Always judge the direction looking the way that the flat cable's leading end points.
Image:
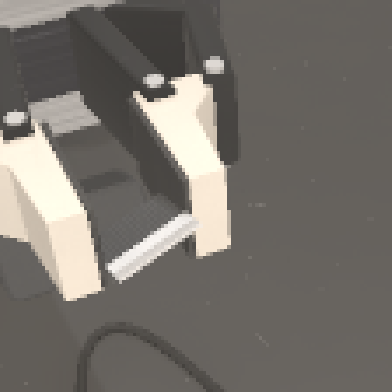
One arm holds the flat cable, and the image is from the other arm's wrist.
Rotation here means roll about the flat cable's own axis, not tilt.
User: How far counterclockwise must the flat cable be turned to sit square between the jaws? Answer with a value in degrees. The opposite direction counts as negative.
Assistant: 18

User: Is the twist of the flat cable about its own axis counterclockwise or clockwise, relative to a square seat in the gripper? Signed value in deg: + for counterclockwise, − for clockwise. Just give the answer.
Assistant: -18
